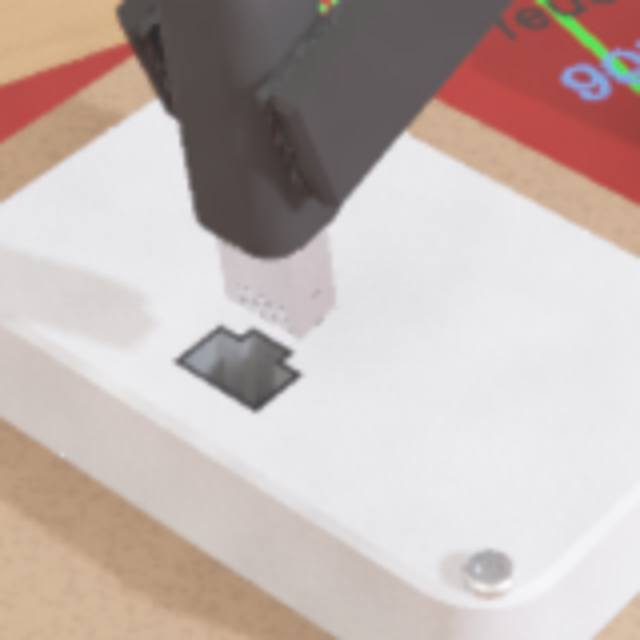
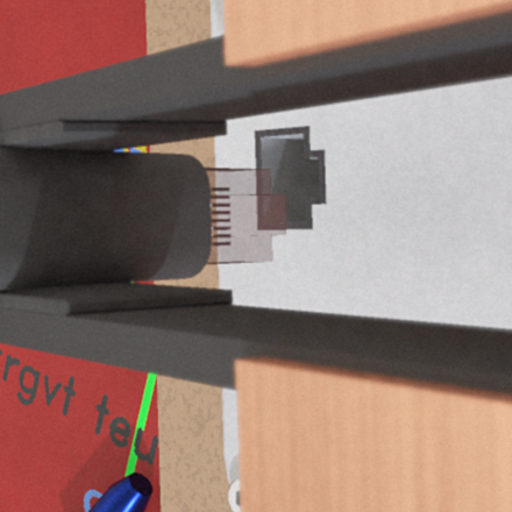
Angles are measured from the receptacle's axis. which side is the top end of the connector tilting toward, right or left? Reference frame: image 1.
left
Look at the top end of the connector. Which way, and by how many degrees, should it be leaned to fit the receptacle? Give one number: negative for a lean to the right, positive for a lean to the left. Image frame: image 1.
-4°
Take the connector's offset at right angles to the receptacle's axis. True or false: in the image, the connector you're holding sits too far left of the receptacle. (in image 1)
False
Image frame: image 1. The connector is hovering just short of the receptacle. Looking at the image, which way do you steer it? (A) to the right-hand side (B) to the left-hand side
B
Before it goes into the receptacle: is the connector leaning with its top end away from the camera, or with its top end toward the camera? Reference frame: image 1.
toward
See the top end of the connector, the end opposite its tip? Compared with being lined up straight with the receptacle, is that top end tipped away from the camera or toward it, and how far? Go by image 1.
Toward the camera, 3 degrees.
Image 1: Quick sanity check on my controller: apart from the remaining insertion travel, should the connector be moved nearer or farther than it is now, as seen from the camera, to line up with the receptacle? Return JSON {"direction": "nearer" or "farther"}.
{"direction": "farther"}
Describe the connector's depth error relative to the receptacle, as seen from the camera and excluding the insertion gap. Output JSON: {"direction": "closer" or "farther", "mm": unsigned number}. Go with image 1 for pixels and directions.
{"direction": "closer", "mm": 1.3}
